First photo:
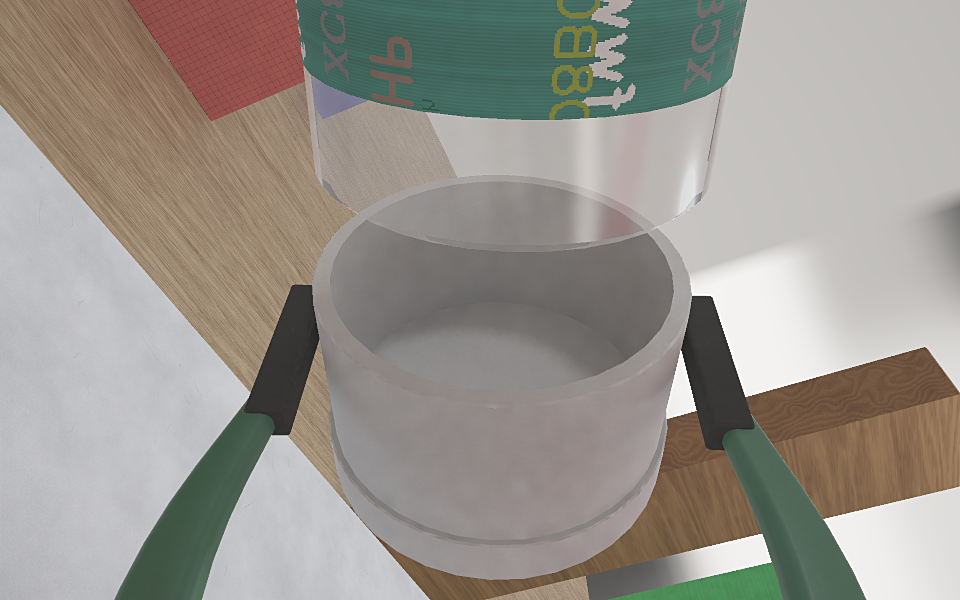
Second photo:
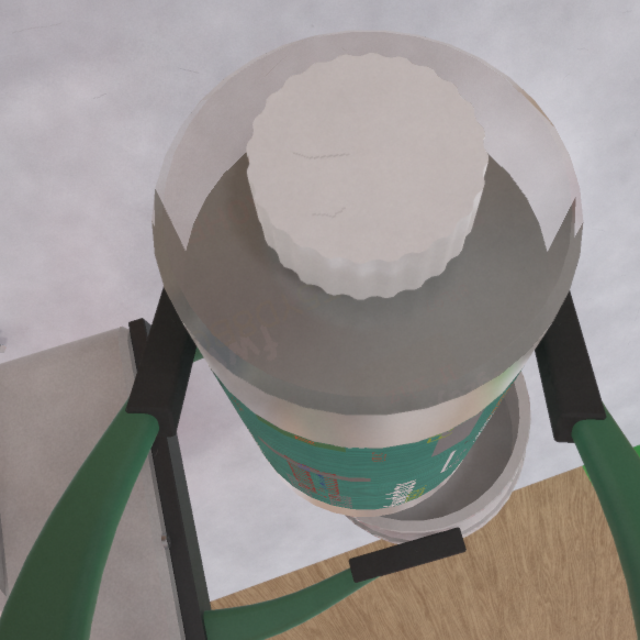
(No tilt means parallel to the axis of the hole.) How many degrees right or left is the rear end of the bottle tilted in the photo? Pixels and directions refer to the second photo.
7° right.

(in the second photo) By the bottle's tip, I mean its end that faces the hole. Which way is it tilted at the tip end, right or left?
left

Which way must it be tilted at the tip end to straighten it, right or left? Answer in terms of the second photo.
right

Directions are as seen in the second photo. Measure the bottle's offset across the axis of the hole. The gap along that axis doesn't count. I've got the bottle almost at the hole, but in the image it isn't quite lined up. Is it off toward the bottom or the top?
bottom

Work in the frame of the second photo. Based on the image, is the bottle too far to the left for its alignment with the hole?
Yes

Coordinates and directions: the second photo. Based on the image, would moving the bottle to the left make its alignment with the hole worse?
Yes
